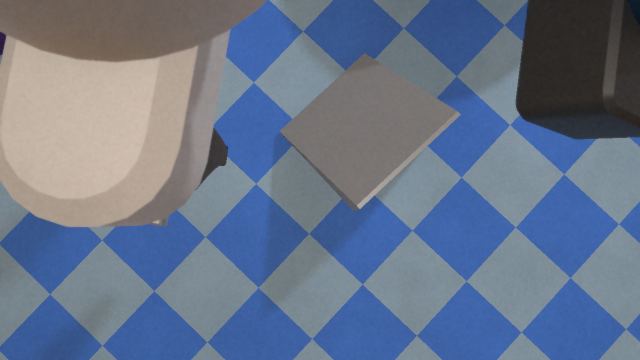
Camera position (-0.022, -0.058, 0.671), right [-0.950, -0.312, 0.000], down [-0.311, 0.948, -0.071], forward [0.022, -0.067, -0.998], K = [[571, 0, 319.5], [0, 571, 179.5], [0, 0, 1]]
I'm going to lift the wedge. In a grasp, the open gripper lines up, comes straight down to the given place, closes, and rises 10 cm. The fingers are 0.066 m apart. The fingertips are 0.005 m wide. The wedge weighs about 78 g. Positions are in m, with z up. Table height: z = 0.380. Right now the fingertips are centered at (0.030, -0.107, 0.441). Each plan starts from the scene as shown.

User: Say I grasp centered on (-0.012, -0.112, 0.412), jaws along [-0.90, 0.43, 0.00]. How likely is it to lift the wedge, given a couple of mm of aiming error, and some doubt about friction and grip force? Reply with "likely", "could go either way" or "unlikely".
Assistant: unlikely

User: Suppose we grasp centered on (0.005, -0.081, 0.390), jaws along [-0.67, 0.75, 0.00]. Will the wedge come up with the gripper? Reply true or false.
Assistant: false
